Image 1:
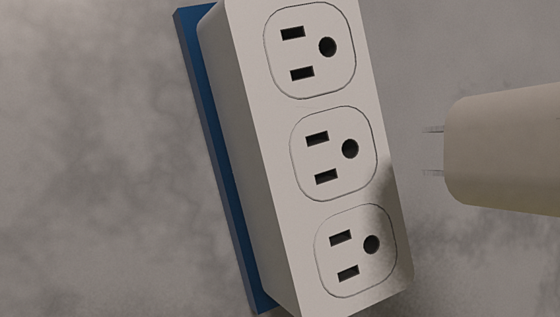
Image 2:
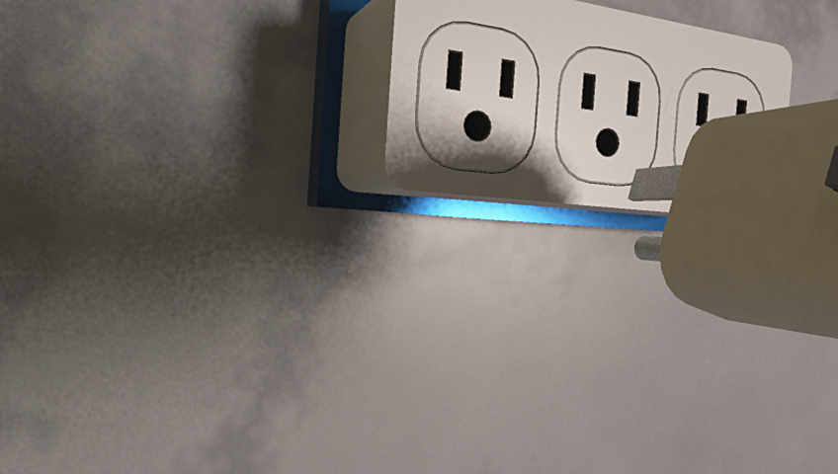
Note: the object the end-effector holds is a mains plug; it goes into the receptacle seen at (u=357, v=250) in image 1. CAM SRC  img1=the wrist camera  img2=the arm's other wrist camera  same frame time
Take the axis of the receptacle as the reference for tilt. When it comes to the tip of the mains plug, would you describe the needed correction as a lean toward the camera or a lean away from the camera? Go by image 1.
Toward
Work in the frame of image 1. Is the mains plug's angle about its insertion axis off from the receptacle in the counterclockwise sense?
No.
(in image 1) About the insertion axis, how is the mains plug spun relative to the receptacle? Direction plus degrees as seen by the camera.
CW 15.8°
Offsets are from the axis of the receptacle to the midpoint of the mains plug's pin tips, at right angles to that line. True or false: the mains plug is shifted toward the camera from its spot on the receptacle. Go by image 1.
False
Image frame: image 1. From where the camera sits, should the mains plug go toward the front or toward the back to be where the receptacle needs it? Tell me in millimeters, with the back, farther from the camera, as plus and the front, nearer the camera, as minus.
-8.1 mm
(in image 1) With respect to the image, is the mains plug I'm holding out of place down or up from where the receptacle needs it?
up
